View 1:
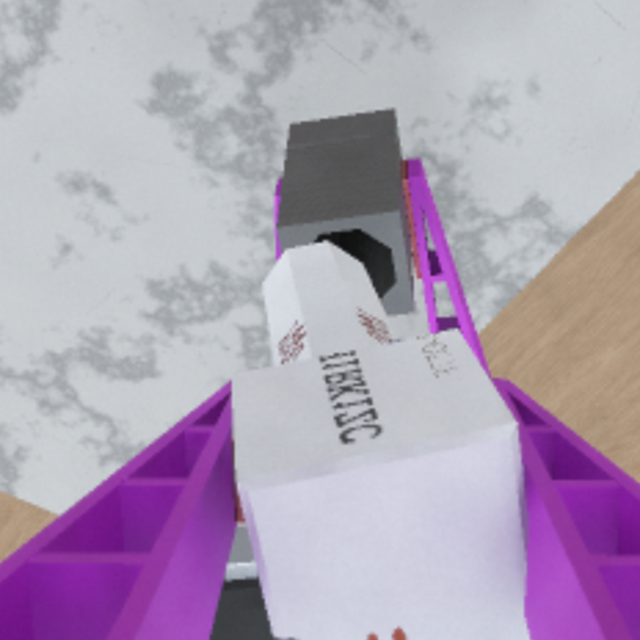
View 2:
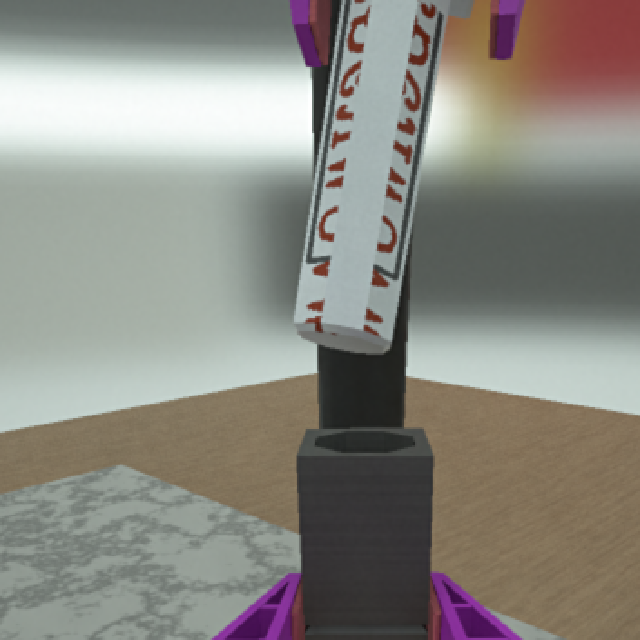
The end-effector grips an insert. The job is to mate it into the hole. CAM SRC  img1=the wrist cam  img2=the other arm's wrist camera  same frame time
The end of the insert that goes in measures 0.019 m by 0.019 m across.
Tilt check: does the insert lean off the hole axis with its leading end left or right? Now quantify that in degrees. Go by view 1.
left, 7°
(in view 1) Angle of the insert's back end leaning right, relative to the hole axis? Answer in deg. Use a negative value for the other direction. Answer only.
7
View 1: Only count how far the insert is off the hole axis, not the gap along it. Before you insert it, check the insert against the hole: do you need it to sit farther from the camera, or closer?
Farther
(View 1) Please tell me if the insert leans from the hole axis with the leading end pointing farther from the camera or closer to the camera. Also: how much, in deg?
farther, 17°
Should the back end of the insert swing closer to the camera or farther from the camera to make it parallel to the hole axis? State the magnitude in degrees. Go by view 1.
farther, 17°
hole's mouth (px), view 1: [347, 271]
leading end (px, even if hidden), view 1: [315, 291]
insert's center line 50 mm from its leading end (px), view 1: [346, 394]
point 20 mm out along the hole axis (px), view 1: [345, 328]
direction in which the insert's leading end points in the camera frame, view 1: [-0.11, -0.38, 0.92]
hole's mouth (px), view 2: [365, 441]
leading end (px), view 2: [341, 342]
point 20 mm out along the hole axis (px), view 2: [364, 333]
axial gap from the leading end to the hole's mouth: 17.7 mm
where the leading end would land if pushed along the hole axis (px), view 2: [343, 433]
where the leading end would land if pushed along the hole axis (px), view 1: [319, 242]
